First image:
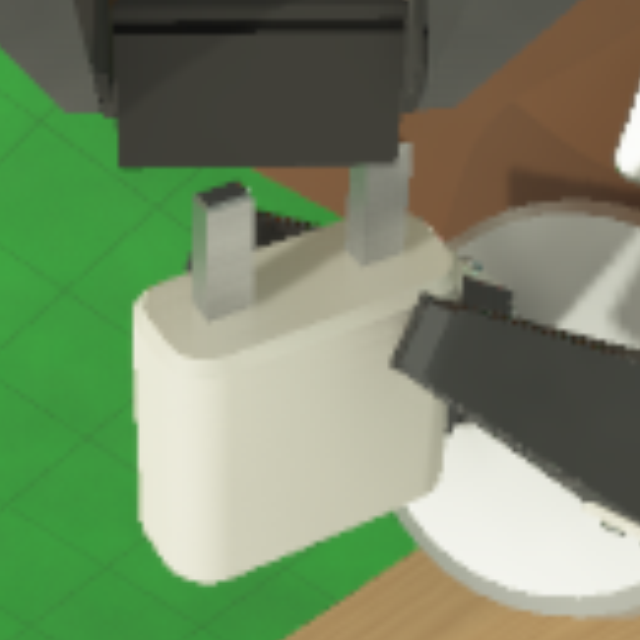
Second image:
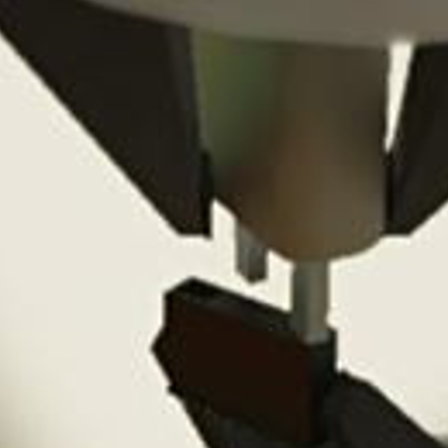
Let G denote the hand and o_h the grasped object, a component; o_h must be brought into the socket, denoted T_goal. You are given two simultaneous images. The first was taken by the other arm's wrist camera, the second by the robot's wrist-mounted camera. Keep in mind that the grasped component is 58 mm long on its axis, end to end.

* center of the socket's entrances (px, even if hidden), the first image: (256, 148)
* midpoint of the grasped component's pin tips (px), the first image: (303, 167)
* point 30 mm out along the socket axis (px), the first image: (254, 334)
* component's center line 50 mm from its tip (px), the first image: (294, 458)
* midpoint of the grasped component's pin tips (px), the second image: (278, 305)
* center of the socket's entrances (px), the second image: (248, 308)
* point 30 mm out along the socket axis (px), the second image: (247, 147)
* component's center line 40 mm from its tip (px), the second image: (281, 81)
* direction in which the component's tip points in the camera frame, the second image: [0.01, 0.88, 0.47]
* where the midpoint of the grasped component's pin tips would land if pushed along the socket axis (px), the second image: (278, 314)
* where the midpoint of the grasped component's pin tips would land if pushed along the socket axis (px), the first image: (304, 154)
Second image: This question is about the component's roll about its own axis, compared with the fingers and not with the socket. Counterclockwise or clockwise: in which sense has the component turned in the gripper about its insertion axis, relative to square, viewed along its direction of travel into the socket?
Counterclockwise
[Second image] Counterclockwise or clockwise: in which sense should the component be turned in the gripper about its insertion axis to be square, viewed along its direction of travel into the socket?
Clockwise
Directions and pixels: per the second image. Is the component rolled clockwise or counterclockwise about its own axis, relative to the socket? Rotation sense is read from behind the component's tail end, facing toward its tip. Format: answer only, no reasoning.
clockwise
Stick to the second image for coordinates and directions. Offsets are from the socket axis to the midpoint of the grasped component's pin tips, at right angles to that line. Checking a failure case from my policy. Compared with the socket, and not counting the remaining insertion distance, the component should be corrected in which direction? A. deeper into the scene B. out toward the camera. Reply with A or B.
A
